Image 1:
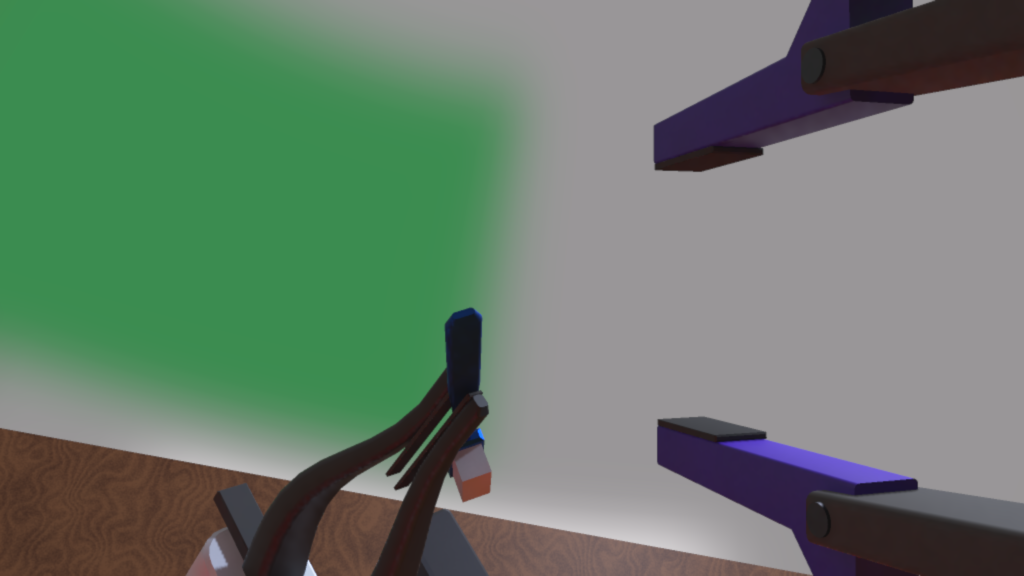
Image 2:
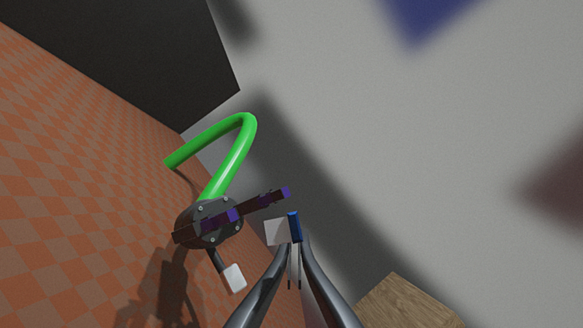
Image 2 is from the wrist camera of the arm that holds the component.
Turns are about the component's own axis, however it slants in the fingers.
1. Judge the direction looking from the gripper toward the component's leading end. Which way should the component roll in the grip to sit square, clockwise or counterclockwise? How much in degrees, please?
Clockwise, 12°

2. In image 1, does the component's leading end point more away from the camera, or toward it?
Toward

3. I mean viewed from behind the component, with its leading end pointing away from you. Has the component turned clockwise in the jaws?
No
